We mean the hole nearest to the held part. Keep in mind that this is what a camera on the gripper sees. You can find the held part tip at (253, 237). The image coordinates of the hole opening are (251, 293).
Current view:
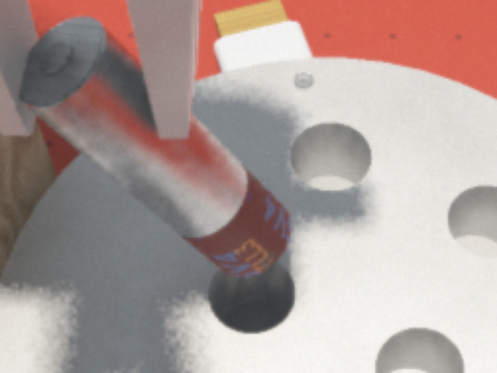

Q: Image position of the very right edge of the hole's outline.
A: (295, 289)
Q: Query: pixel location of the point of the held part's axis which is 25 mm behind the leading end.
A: (188, 179)
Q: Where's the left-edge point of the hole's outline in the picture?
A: (208, 297)
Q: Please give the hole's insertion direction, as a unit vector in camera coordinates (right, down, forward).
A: [-0.01, 0.54, 0.84]
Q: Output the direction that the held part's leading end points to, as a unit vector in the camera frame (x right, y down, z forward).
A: [0.44, 0.49, 0.75]
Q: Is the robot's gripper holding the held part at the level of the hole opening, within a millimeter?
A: no
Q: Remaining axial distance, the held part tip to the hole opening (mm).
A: 13.2 mm
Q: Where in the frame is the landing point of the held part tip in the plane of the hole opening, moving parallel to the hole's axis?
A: (255, 267)
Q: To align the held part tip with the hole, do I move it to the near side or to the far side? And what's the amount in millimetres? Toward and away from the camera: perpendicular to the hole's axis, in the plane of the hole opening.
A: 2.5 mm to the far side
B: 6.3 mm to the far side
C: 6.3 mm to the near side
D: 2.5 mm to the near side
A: C
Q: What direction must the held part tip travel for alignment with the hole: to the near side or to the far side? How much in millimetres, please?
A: 6.3 mm to the near side
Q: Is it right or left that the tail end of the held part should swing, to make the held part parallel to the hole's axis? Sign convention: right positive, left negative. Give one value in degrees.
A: +27
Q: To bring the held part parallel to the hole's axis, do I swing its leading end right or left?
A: left
